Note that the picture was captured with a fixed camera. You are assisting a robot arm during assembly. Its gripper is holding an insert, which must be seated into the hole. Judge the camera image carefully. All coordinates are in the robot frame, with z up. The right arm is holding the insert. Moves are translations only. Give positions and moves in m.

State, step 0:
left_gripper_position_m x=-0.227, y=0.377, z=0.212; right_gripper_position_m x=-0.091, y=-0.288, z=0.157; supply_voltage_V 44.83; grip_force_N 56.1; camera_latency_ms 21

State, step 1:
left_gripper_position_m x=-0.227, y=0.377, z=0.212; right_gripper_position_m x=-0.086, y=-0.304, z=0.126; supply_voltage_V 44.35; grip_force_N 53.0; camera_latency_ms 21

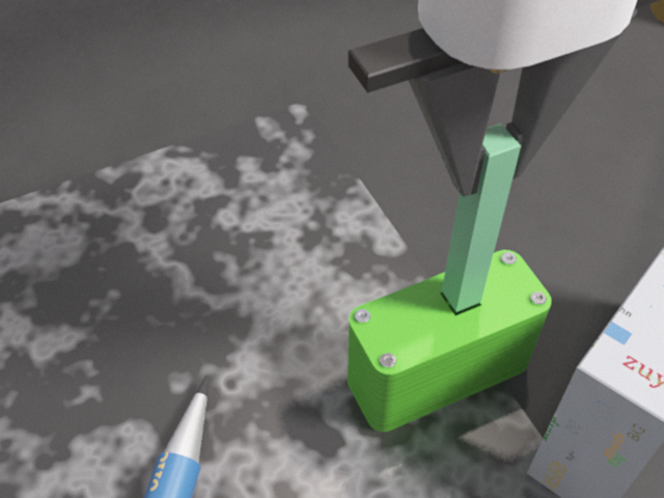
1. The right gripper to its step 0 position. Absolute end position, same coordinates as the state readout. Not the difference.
x=-0.091, y=-0.288, z=0.157
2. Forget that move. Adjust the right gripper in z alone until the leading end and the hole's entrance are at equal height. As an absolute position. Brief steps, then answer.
Now at x=-0.086, y=-0.304, z=0.126
Move by x=0.000, y=0.000, z=-0.001
x: -0.086 + 0.000 = -0.086
y: -0.304 + 0.000 = -0.304
z: 0.126 - 0.001 = 0.125
So: x=-0.086, y=-0.304, z=0.125
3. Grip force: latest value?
53.0 N
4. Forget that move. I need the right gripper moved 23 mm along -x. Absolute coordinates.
x=-0.109, y=-0.304, z=0.126
